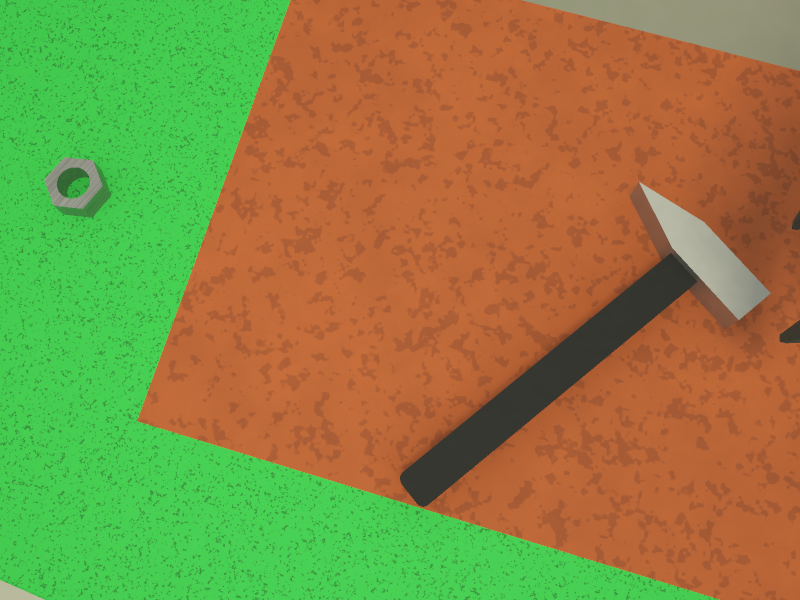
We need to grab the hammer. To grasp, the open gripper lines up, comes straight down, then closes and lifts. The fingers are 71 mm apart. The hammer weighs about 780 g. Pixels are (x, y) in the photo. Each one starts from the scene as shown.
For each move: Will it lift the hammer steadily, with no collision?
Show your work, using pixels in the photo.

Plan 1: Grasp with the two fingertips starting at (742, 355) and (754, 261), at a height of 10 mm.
Way in: clear.
The fingers overlap it by 21 mm from their tips.
They meet a corner or a slope.
That's too steep for friction to hold.
Answer: No

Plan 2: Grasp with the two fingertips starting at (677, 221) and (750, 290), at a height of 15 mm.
Way in: a finger hits the hammer at (678, 212).
Answer: No
